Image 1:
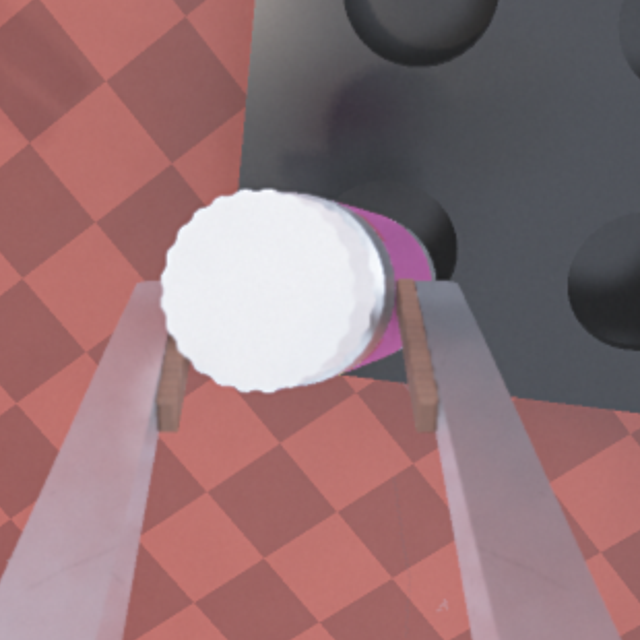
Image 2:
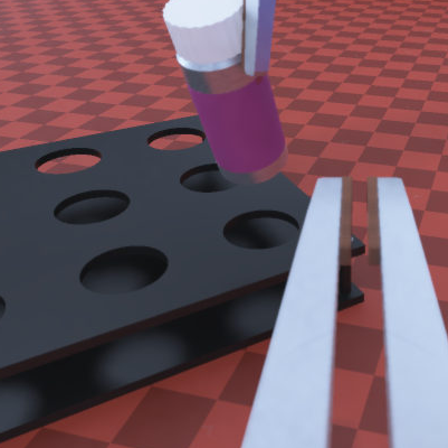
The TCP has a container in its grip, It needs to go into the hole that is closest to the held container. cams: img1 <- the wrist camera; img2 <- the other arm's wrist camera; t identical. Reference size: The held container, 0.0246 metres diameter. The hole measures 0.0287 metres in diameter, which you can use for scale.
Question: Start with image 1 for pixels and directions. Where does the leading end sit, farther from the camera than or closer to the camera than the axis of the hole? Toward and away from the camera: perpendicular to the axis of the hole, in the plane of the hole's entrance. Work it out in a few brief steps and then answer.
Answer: Image 1: leading end at [366, 286], hole at [384, 251]
Image 2: leading end at [254, 163], hole at [261, 228]
Let g be the gap along the axis, d the offset away from image 1's camera, and s the offset to the right in image 1
s ≈ -3.2 mm
In image 1 it looks 6.0 mm out along the axis: 0.29 g + 0.96 d + 0.02 s = 6.0
In image 2 it looks 23.2 mm out along the axis: 0.86 g + 0.25 d + 0.45 s = 23.2
Solving: g = 29.4 mm, d = -2.6 mm
So: closer
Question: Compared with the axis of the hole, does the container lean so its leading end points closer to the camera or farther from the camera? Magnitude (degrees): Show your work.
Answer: Leading end at [366, 286]
50 mm back along its center line: [288, 289]
If it were straight, that would be at [360, 413]
The difference has a component of 111.5 px closer to the camera
At about 7.26 px/mm, that's 111.5 / 7.26 = 15.4 mm
Its rear end leans asin(15.4 / 50) = 18° that way, so its leading end points farther from the camera
So: 18° farther
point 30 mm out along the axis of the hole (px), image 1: [384, 302]
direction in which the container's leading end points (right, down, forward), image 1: [0.26, 0.01, 0.97]
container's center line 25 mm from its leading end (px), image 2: [237, 109]
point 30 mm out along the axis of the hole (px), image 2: [256, 156]
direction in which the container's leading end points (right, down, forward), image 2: [0.11, 0.69, 0.71]
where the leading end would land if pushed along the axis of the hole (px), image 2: [259, 234]
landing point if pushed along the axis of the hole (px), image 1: [368, 237]
